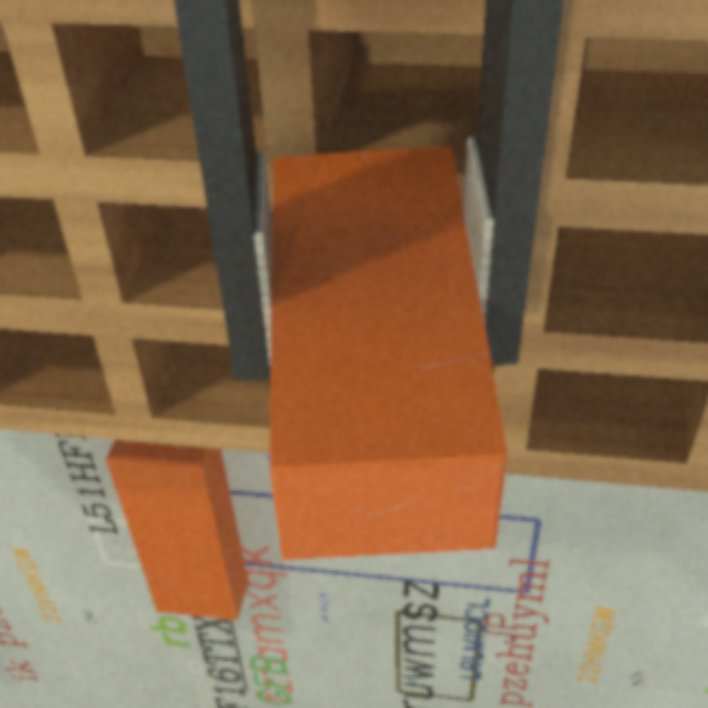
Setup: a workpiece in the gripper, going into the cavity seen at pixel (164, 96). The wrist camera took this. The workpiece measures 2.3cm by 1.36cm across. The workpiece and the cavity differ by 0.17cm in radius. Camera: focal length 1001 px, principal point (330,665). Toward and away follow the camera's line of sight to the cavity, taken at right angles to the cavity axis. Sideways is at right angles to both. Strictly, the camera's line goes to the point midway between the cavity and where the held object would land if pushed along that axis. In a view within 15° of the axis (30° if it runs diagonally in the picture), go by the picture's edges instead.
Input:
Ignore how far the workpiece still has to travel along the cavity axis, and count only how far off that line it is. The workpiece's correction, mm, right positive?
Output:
-29 mm

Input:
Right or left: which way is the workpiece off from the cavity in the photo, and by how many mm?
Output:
Right, 29 mm

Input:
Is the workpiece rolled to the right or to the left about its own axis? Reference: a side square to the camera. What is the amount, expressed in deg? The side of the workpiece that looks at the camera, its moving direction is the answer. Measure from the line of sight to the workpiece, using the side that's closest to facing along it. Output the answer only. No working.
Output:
Right, 3°

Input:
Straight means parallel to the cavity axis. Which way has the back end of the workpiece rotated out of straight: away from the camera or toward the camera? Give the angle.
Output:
Toward the camera, 5°

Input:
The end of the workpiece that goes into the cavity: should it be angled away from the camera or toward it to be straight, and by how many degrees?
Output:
Toward the camera, 5°
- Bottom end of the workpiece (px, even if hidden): (363,199)
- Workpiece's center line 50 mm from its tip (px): (384,459)
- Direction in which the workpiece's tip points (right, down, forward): [-0.03, -0.82, 0.57]
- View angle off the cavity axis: 32°
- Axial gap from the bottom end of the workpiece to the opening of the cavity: 2 mm
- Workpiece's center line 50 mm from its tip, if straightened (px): (288,457)
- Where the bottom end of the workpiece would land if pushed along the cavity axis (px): (366,189)
